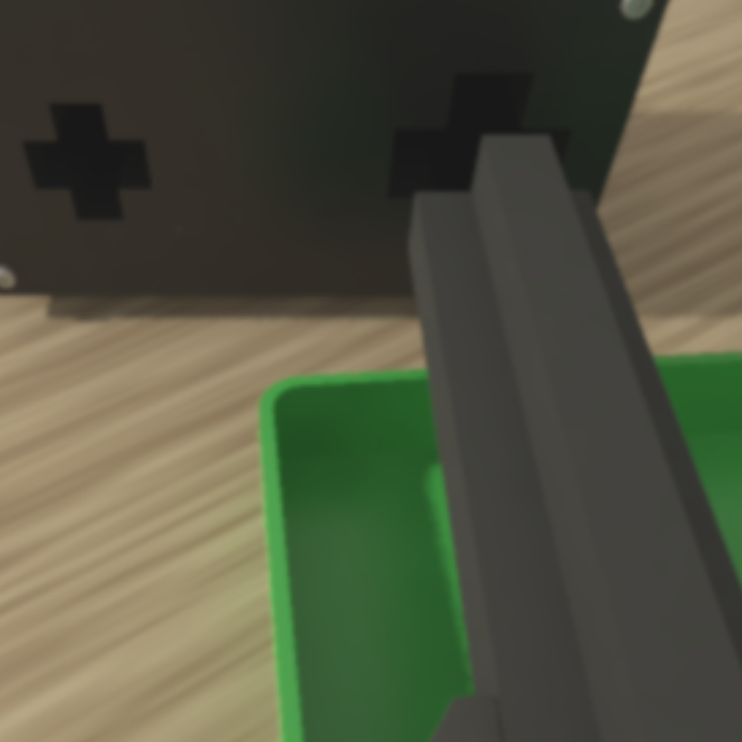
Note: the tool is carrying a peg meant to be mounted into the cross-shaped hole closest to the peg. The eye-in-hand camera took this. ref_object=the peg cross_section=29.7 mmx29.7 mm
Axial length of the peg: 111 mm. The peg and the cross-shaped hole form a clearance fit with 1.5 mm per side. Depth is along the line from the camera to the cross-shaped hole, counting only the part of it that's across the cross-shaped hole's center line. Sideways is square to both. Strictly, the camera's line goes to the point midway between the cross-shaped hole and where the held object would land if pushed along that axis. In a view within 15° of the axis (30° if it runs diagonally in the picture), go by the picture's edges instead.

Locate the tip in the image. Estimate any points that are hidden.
(496, 220)
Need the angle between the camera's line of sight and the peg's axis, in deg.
35°
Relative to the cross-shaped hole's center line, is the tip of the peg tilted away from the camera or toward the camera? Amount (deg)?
0°
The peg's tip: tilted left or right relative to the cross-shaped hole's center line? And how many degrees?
0°
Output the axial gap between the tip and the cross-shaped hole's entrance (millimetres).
18.8 mm
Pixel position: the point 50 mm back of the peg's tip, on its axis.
(550, 429)
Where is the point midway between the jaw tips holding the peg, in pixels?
(621, 708)
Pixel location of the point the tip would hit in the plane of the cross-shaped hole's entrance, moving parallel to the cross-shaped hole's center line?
(481, 162)
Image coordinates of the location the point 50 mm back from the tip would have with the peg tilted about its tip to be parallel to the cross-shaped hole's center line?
(549, 429)
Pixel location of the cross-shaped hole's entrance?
(476, 164)
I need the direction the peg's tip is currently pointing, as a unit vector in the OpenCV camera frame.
[-0.01, -0.83, 0.56]
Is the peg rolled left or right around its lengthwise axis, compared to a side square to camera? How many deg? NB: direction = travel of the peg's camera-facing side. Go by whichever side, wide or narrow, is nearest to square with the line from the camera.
Right, 24°
